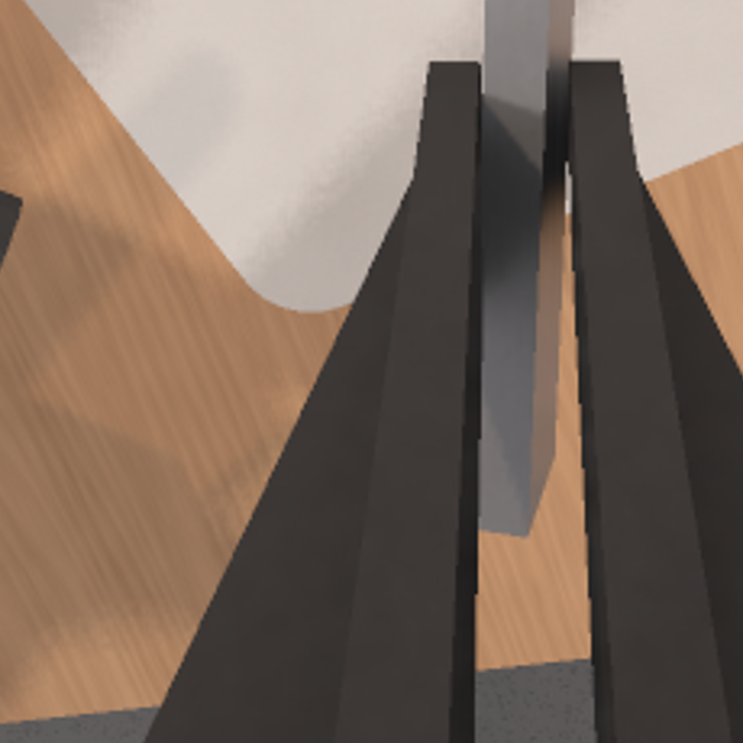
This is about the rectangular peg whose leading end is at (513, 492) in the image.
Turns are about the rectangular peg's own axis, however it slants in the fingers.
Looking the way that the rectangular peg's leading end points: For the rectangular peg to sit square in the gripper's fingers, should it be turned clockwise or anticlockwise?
Anticlockwise
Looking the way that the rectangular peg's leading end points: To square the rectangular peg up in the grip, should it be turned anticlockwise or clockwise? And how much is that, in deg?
Anticlockwise, 11.5°
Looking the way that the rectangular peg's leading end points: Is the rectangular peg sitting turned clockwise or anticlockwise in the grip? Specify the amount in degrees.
Clockwise, 11.5°
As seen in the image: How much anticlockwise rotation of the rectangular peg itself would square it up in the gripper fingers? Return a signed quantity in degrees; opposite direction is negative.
11.5
